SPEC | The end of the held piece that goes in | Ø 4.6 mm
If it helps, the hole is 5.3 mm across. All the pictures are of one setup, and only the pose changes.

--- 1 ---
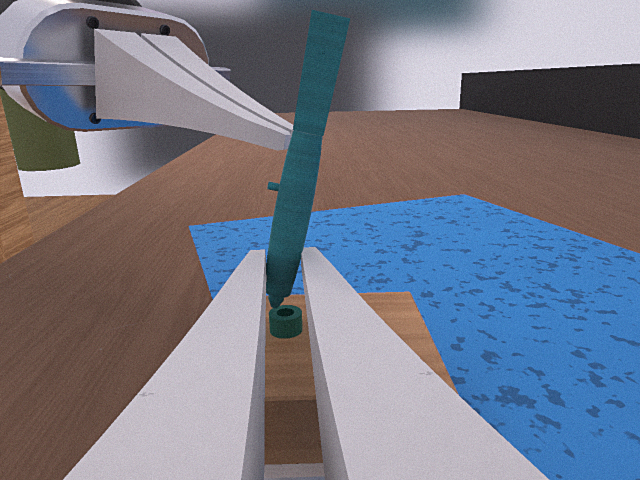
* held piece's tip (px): (274, 306)
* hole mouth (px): (285, 312)

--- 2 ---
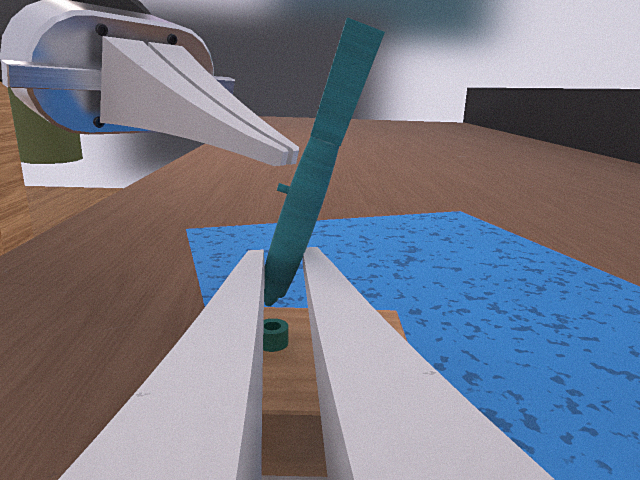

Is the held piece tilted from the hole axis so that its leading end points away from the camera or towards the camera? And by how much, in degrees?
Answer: away, 5.5°
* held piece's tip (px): (268, 304)
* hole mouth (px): (272, 325)

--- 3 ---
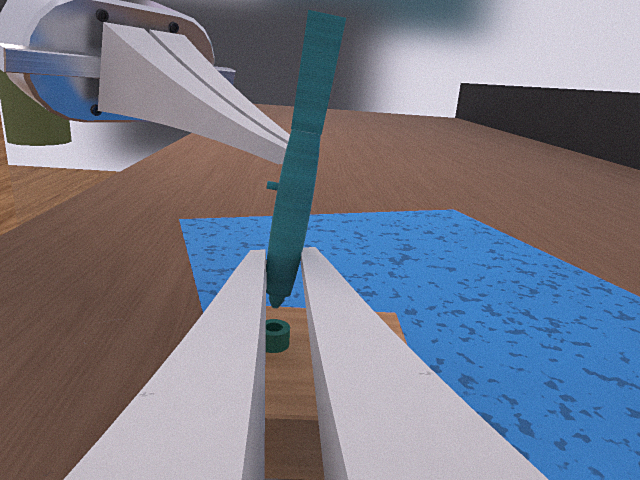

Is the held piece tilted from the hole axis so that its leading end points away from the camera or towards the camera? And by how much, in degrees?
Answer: towards, 2.6°
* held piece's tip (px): (275, 307)
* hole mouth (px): (274, 327)

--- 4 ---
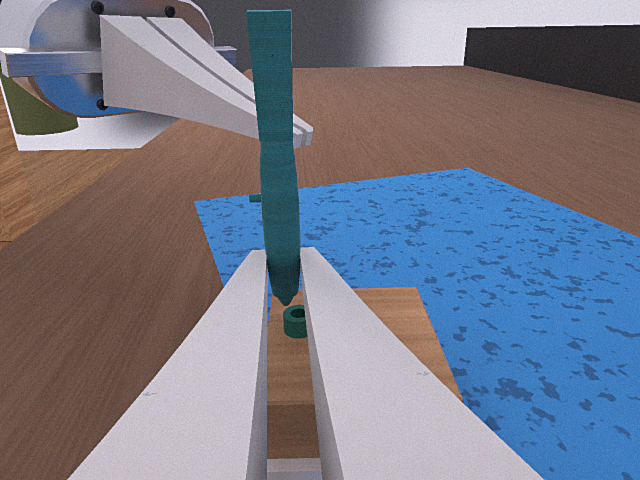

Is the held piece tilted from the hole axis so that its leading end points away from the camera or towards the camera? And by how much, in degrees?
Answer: away, 6.8°
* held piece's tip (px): (286, 303)
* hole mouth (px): (298, 313)
